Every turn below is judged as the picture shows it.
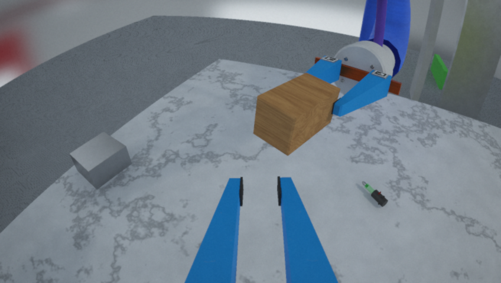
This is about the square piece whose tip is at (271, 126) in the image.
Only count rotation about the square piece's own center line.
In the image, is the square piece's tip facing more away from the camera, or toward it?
Toward
